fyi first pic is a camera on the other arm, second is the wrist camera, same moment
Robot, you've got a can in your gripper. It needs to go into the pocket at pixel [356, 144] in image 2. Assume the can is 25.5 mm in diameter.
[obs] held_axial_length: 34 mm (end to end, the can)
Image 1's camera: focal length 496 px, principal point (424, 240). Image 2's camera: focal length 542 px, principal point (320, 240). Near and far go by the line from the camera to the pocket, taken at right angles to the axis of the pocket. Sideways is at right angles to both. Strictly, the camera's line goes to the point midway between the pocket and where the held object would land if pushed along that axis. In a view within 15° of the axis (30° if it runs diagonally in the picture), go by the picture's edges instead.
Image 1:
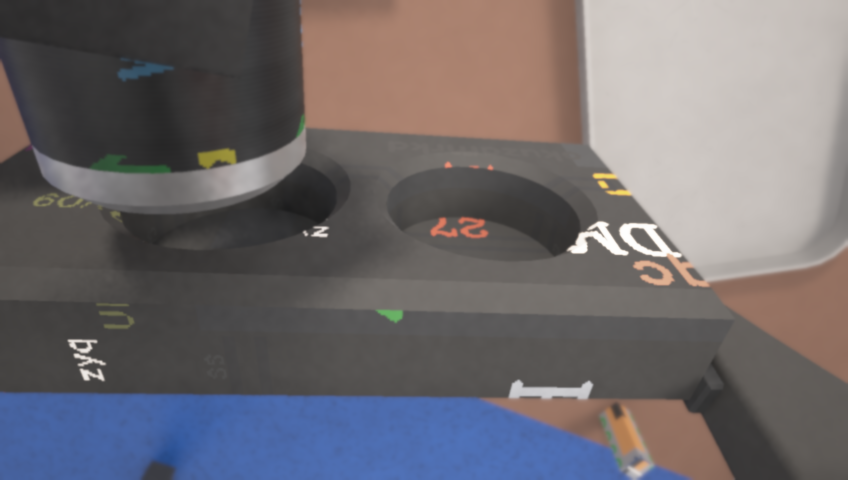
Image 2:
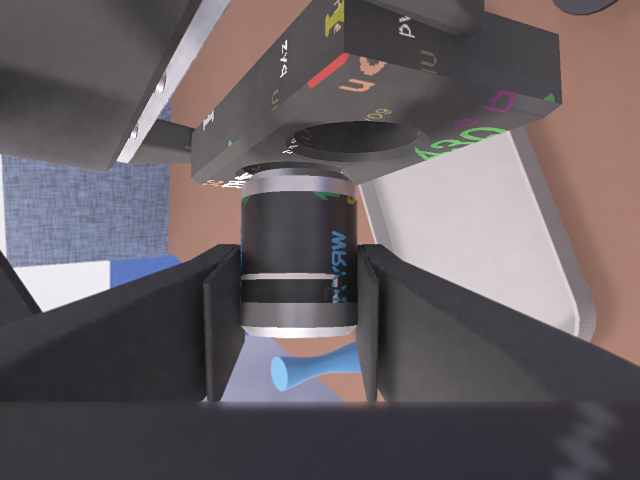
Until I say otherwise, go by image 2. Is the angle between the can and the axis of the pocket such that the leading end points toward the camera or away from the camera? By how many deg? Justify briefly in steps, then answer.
If it were straight, the can would be seen about 77° from end-on
It's seen about 78° from end-on
Its back end leans 78 - 77 = 1° away from the camera, so its leading end points toward the camera
So: Toward, 1°

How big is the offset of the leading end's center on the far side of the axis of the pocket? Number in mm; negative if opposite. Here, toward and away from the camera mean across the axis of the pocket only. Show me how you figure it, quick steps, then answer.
Image 2: leading end at (299, 179), pocket at (356, 144)
Image 1: leading end at (187, 164), pocket at (233, 184)
Let g be the gap along the axis, d the offset away from image 2's camera, and s the offset to the right in image 2
s ≈ -13.2 mm
In image 2 it looks 7.4 mm out along the axis: 0.96 g + 0.28 d + 0.01 s = 7.4
In image 1 it looks -4.4 mm across the axis (right is positive): 0.98 d - 0.18 s = -4.4
Solving: g = 9.9 mm, d = -6.9 mm
So: -6.9
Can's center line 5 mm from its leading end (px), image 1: (179, 120)
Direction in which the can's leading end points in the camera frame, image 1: [-0.09, 0.84, 0.54]
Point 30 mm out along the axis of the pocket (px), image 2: (357, 270)
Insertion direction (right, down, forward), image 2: [0.00, -0.99, 0.11]
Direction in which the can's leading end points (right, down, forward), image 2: [0.00, -0.99, 0.10]
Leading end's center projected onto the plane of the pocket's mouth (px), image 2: (299, 135)
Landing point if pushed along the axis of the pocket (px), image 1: (201, 240)
